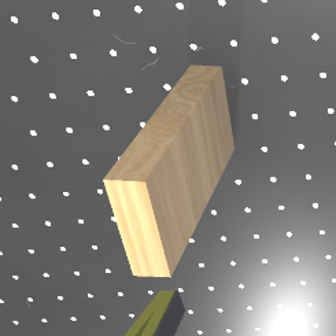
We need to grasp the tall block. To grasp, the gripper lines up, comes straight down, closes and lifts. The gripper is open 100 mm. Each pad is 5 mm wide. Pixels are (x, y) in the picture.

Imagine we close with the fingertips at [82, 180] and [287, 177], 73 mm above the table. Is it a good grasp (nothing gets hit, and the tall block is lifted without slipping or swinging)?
Yes.
